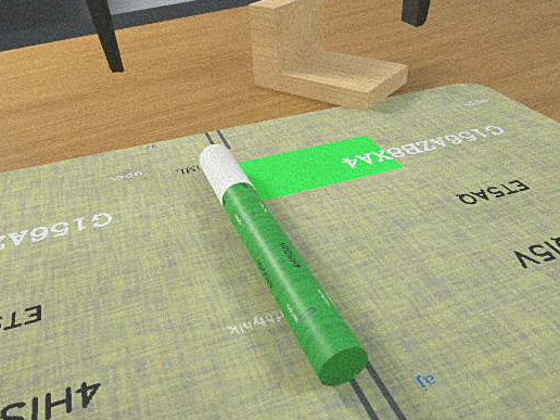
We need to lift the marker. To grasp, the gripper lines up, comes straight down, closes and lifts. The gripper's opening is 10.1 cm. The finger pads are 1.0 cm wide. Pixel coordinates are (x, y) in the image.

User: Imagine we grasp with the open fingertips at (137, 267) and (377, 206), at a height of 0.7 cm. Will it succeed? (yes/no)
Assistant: yes
